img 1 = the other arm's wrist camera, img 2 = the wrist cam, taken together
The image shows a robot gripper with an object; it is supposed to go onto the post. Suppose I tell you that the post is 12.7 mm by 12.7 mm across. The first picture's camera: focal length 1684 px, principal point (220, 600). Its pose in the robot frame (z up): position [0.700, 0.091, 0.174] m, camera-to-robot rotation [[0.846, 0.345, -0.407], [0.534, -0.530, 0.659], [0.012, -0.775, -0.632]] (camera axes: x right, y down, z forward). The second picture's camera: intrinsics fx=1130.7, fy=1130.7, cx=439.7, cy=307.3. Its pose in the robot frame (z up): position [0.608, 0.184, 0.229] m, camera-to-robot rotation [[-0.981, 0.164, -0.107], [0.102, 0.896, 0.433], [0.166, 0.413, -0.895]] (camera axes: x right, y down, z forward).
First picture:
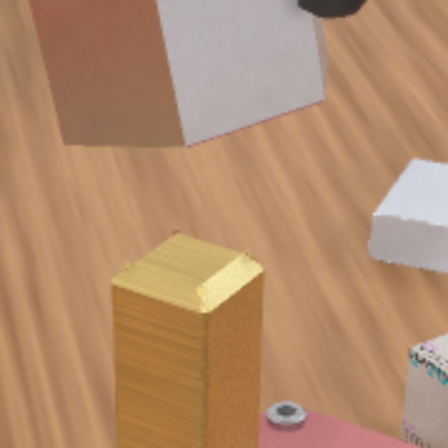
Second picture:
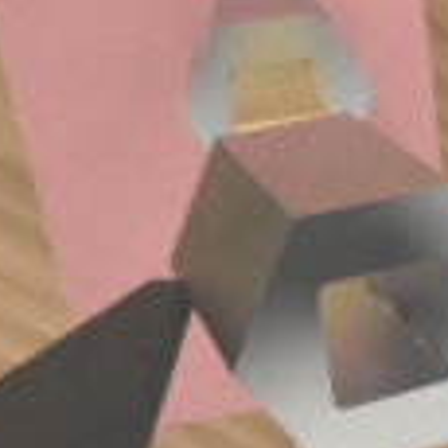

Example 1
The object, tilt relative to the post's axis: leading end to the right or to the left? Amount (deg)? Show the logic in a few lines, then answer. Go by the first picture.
Leading end at (199, 101)
10 mm back along its center line: (180, 3)
If it were straight, that would be at (199, 5)
The difference has a component of 19.6 px to the left
At about 9.96 px/mm, that's 19.6 / 9.96 = 2.0 mm
Its rear end leans asin(2.0 / 10) = 12° that way, so its leading end points to the right
Answer: 12° right
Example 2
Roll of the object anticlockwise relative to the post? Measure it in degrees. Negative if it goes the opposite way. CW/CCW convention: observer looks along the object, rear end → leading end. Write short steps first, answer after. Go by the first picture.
Across its leading end, its midline runs from (91, 101) to (317, 102)
Matched to the post, that would run from (90, 102) to (319, 101)
So it's rolled about 1° clockwise
Answer: -1
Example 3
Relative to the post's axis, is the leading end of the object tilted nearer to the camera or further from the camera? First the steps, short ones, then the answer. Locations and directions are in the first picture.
If it were straight, the object would be seen about 67° from end-on
It's seen about 75° from end-on
Its rear end leans 75 - 67 = 8° further from the camera, so its leading end points nearer to the camera
Answer: nearer
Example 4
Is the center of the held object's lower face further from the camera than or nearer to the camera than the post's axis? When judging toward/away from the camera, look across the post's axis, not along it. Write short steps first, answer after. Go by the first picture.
The first picture: leading end at (199, 101), post at (188, 258)
The second picture: leading end at (298, 233), post at (287, 170)
Let g be the gap along the axis, d the offset away from the first picture's camera, and s the offset to the right in the first picture
s ≈ 1.2 mm
In the first picture it looks 16.0 mm out along the axis: 0.88 g + 0.47 d = 16.0
In the second picture it looks 7.4 mm out along the axis: 0.31 g + 0.79 d + 0.53 s = 7.4
Solving: g = 17.2 mm, d = 1.8 mm
Answer: further
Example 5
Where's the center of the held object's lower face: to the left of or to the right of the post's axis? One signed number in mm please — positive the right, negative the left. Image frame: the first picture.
1.2
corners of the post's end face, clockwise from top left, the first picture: (121, 265), (174, 227), (254, 252), (202, 291)
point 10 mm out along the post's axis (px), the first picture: (188, 173)
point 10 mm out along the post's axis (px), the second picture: (291, 195)
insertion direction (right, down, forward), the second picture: [-0.17, -0.41, 0.90]
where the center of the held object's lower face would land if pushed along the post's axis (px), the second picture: (291, 187)
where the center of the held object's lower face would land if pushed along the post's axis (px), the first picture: (198, 250)
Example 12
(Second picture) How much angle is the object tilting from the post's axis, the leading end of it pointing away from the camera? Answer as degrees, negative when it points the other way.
1
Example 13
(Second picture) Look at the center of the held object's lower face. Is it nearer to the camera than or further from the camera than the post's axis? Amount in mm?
2.3 mm further
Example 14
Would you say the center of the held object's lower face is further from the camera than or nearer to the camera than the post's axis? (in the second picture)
further
